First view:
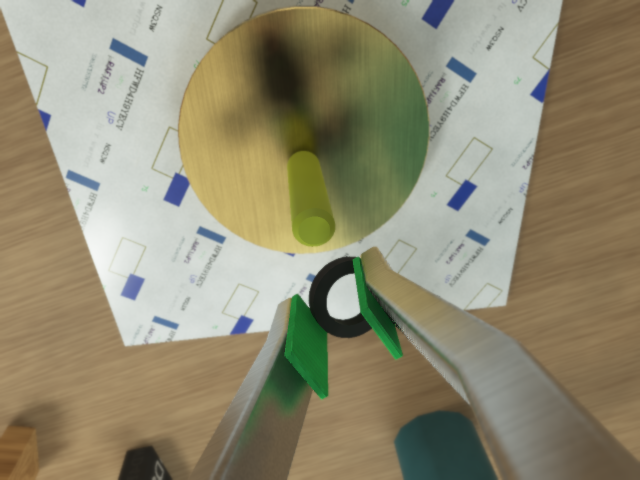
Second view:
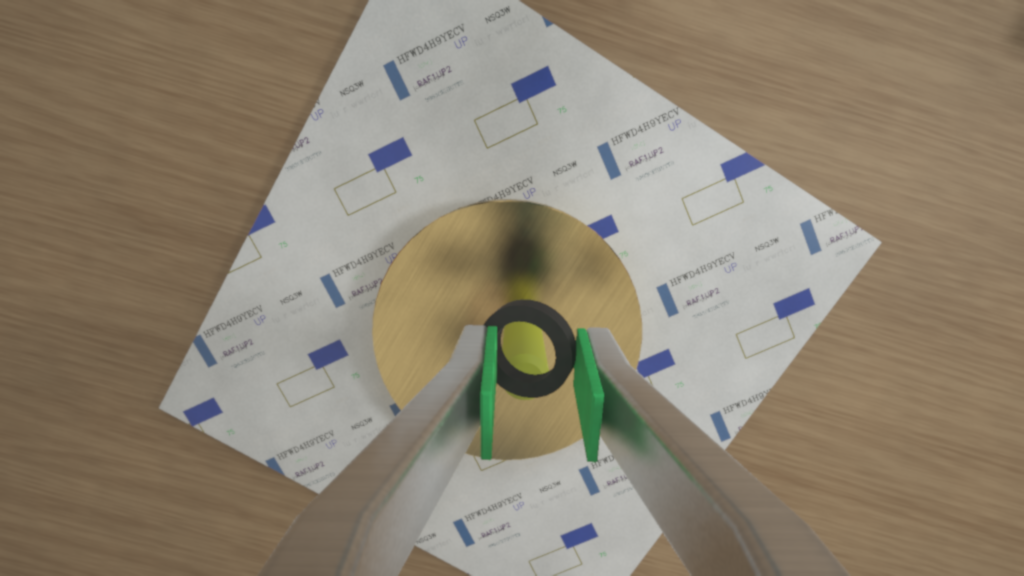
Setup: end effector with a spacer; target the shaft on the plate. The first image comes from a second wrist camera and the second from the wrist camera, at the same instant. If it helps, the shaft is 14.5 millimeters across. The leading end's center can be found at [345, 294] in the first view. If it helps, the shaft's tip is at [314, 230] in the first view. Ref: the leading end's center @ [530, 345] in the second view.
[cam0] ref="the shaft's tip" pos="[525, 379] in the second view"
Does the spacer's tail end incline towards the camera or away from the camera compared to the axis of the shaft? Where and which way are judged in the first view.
Towards
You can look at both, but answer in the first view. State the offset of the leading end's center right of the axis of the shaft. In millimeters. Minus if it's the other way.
+5.8
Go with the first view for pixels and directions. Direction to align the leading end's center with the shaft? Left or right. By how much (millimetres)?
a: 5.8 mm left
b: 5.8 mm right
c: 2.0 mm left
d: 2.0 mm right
a
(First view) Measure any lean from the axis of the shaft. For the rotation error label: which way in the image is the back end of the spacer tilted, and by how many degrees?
Right, 16°
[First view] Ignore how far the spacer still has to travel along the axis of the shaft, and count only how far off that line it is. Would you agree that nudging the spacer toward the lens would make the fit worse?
No
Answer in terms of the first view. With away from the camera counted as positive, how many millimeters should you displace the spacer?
-14.9 mm
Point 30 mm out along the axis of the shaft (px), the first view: [323, 283]
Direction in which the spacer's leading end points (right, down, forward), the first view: [-0.32, -0.20, 0.93]
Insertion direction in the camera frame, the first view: [-0.09, -0.49, 0.86]
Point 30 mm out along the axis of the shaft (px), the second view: [527, 426]
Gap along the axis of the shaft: 17.2 mm
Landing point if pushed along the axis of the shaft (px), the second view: [528, 326]
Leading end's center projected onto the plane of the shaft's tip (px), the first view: [338, 264]
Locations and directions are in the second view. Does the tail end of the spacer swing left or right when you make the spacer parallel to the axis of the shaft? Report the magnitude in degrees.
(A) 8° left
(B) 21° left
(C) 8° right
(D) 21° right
D
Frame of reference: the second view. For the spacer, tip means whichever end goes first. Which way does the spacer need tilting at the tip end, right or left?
Left
